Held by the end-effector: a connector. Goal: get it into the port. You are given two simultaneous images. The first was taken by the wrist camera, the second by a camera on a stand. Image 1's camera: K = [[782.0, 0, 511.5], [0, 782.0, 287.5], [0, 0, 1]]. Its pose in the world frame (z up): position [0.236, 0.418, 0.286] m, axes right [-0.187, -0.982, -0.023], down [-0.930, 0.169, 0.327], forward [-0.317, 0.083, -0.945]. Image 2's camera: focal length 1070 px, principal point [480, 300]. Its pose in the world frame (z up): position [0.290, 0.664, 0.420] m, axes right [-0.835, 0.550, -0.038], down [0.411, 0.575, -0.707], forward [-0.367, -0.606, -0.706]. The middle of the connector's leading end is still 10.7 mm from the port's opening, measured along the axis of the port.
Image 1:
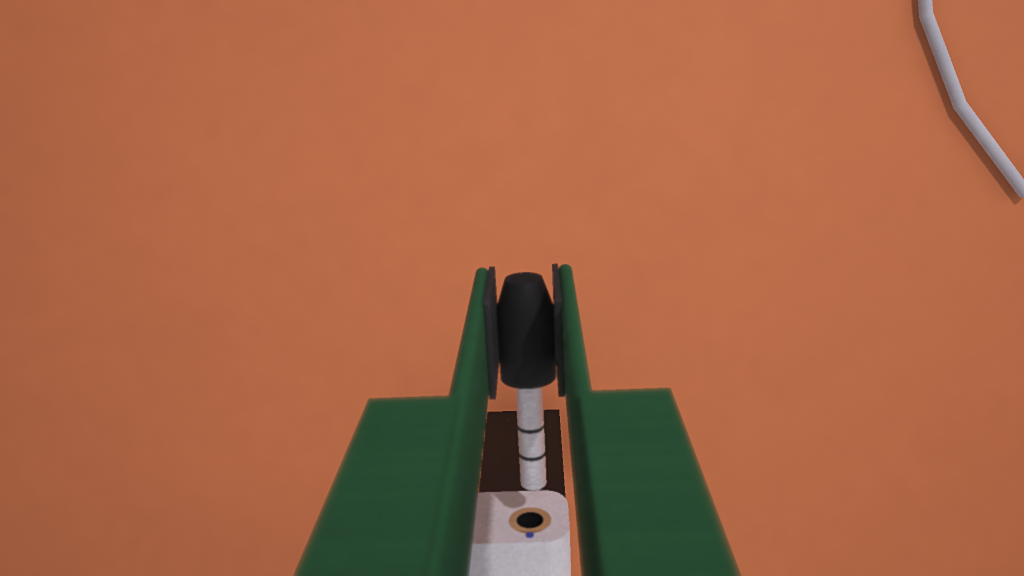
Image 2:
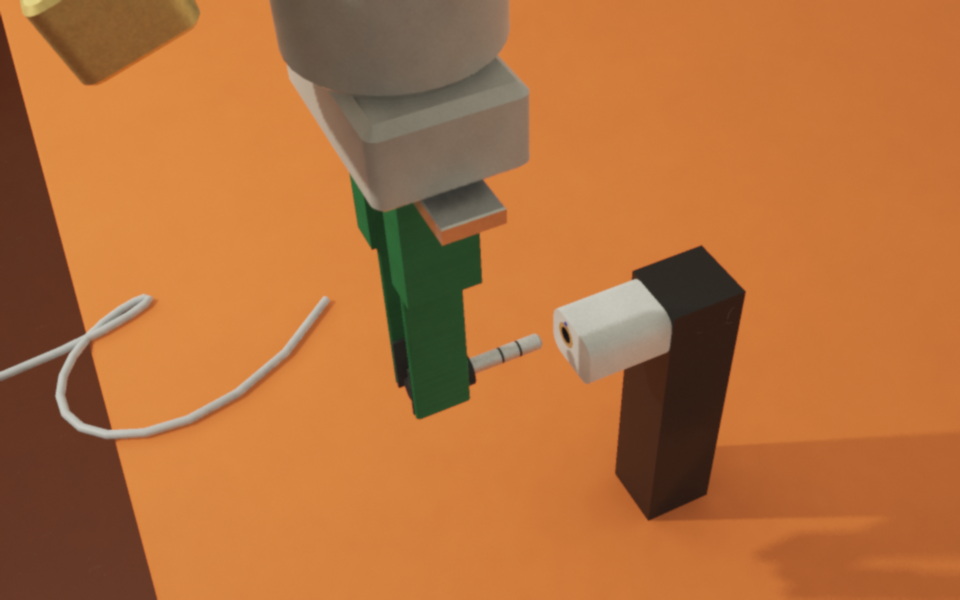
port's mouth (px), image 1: [529, 520]
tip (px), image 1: [533, 485]
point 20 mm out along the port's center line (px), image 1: [526, 451]
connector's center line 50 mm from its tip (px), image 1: [524, 297]
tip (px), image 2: [539, 340]
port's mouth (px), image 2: [565, 335]
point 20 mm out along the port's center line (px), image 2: [519, 352]
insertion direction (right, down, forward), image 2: [0.90, -0.33, 0.28]
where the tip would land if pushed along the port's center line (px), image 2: [564, 330]
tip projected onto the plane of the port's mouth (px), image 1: [535, 522]

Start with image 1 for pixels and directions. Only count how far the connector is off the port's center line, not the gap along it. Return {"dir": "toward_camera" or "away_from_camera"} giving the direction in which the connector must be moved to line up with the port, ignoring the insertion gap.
{"dir": "away_from_camera"}

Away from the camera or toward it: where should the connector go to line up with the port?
Away from it

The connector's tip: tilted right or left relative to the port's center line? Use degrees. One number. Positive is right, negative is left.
0.0
